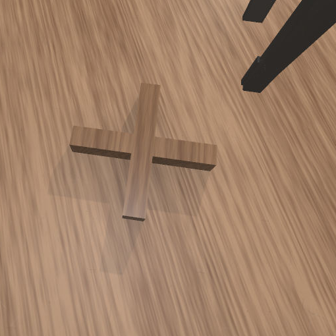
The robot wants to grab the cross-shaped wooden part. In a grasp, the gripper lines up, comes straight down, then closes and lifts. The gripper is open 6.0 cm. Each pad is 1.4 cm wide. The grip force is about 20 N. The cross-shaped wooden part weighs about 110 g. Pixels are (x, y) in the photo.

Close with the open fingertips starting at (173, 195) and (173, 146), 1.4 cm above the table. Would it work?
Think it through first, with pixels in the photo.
Way in: a finger hits the cross-shaped wooden part at (168, 138).
Answer: No
